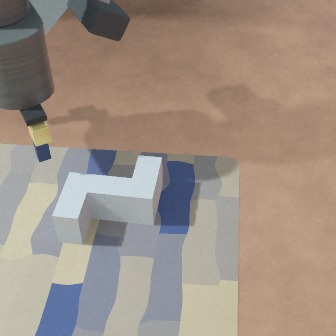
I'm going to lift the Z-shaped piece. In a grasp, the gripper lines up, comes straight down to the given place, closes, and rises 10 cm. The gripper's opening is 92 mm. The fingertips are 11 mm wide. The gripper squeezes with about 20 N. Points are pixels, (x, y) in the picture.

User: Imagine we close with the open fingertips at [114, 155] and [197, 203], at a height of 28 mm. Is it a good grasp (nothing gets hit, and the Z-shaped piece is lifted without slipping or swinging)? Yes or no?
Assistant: Yes
